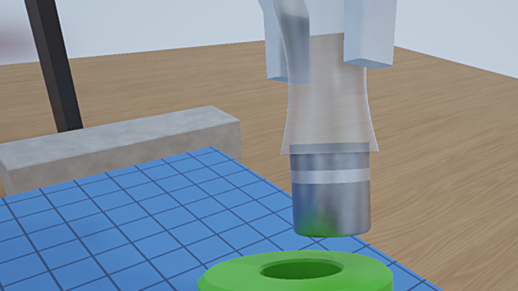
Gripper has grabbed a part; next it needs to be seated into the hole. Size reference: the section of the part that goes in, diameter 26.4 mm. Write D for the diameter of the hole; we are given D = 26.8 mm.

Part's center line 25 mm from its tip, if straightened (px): x=330, y=156
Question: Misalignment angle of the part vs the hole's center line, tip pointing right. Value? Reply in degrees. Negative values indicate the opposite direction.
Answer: +0.8
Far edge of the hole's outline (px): x=302, y=259
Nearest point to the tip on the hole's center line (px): x=300, y=234
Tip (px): x=332, y=230
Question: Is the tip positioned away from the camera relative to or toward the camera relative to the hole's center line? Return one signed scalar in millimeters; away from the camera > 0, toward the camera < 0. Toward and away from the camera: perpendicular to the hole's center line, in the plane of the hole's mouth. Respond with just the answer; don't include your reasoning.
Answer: +6.1
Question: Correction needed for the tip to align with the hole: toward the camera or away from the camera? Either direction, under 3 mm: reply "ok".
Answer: Toward
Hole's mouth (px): x=301, y=267
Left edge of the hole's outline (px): x=260, y=269
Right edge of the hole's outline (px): x=341, y=266
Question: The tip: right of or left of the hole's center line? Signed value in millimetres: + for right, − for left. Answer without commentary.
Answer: +10.8
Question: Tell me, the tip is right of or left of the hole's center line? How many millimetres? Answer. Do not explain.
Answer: 10.8 mm right
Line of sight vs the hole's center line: 76.3°
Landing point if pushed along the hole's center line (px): x=333, y=262
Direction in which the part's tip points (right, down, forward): [0.03, 0.99, 0.15]
